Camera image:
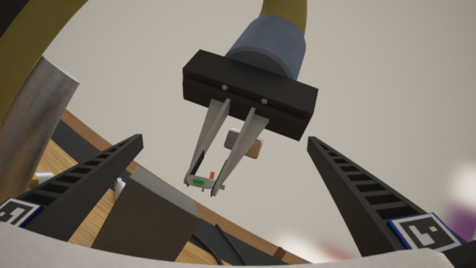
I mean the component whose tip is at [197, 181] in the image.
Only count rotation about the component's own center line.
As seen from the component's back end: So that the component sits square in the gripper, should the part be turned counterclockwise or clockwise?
counterclockwise
